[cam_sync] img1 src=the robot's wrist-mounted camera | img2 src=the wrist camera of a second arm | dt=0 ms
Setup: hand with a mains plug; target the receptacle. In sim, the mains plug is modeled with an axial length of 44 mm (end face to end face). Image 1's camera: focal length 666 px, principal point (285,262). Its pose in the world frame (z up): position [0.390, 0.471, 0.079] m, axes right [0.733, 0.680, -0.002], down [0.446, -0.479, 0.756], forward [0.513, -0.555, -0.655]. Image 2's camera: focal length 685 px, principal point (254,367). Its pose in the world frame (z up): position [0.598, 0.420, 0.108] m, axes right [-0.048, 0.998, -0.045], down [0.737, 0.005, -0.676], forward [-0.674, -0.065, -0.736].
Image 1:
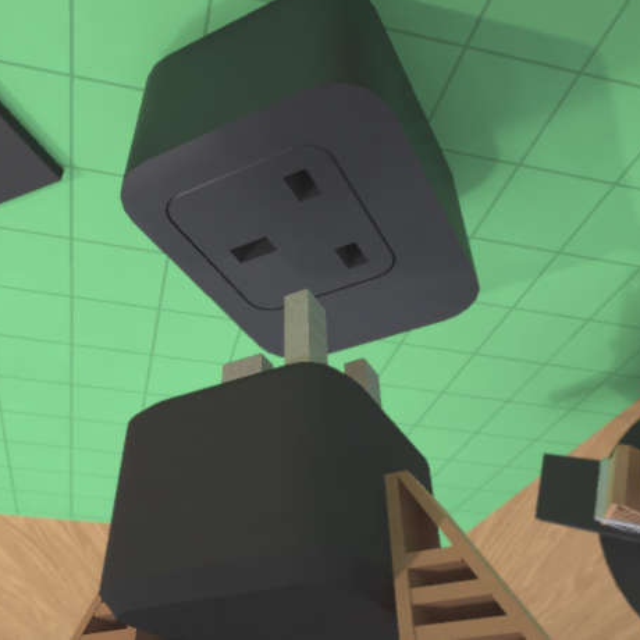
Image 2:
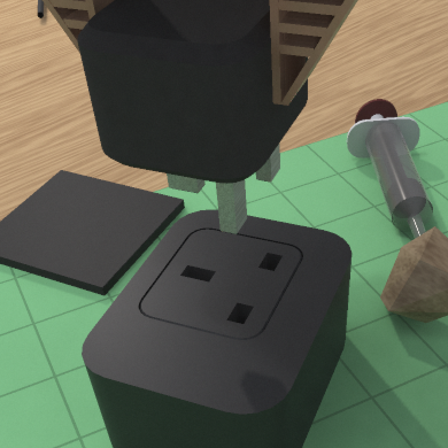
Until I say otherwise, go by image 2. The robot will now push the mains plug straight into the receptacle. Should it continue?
Yes. It's lined up and straight, so slide it straight in.
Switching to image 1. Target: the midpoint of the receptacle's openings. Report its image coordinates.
(285,238)
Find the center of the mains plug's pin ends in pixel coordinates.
(285,351)
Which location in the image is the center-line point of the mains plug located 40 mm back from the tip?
(284,603)
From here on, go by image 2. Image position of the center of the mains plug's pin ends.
(215,192)
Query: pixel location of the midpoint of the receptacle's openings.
(223,279)
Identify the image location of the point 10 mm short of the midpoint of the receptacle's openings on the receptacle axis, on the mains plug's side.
(220,249)
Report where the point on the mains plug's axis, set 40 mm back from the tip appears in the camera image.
(197,18)
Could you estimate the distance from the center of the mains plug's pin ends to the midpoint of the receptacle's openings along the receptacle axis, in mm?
26.8 mm
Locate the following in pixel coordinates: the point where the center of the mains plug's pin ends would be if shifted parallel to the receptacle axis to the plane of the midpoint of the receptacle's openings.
(223,278)
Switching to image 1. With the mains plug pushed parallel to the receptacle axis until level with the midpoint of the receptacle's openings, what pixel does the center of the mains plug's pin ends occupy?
(285,237)
